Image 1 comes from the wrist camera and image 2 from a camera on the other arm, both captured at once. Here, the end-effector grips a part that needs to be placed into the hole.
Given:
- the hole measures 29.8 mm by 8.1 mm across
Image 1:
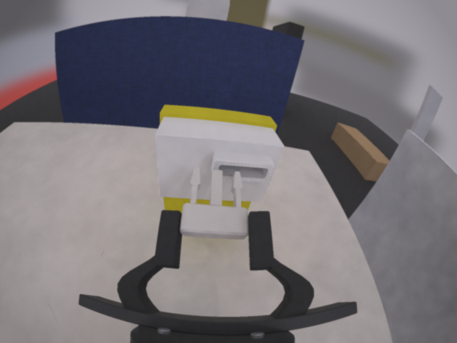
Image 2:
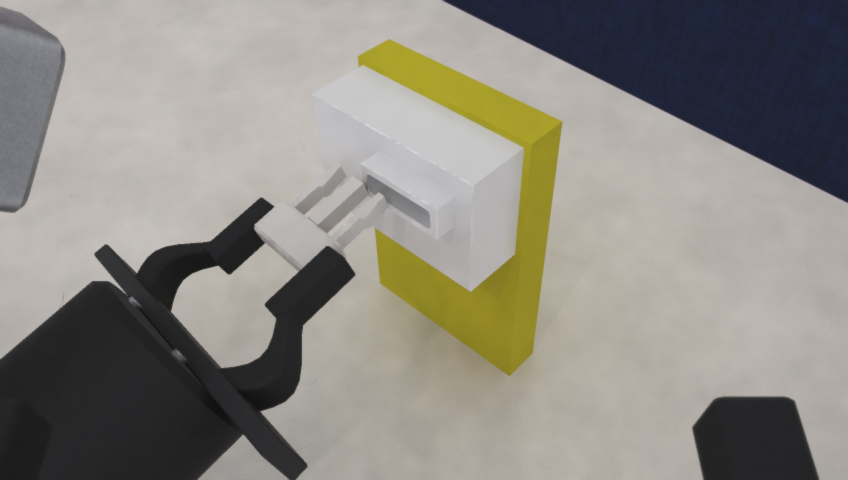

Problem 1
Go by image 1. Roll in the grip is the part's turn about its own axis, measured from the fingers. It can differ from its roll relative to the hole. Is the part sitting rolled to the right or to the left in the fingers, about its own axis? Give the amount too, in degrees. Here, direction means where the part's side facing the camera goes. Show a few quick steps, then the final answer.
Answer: Across its leading end, its midline runs from (194, 170) to (238, 175)
Square in the fingers, that would run from (194, 172) to (239, 172)
So it's rolled about 10° to the right
=> right, 10 degrees
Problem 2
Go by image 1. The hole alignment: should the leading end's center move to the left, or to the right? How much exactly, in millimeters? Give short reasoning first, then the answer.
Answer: Leading end at (216, 172), hole at (243, 172)
Gap along the axis ≈ 1.7 mm
Pushed straight in, it lands at (216, 170)
Its miss has a component of 26.3 px to the left
Scale that way ≈ 1.73 px/mm
Offset = 26.3 / 1.73 = 15.2 mm
=> right, 15.2 mm
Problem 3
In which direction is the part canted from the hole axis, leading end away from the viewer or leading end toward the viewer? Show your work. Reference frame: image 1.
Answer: Leading end at (216, 172)
30 mm back along its center line: (214, 223)
If it were straight, that would be at (220, 214)
The difference has a component of 9.6 px away from the viewer
At about 1.29 px/mm, that's 9.6 / 1.29 = 7.4 mm
Its back end leans asin(7.4 / 30) = 14° that way, so its leading end points toward the viewer
=> toward
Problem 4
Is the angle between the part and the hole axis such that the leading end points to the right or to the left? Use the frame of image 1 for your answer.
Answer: right
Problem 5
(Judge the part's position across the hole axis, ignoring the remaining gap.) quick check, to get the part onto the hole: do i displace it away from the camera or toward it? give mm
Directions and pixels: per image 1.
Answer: away from the camera, 4.4 mm
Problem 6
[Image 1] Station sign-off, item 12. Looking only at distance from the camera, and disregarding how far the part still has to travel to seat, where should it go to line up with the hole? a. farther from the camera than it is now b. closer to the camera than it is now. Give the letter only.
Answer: a
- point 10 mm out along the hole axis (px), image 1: (246, 183)
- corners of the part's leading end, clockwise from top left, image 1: (194, 167), (240, 171), (237, 178), (194, 173)
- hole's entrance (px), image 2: (397, 201)
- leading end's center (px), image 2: (362, 184)
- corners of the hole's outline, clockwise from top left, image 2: (366, 172), (429, 212), (430, 230), (368, 190)
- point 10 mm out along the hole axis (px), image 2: (376, 216)
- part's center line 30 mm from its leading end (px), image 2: (298, 242)
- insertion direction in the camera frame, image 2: [0.69, -0.52, 0.50]
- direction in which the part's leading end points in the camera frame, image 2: [0.69, -0.67, 0.26]
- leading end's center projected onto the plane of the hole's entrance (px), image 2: (365, 181)
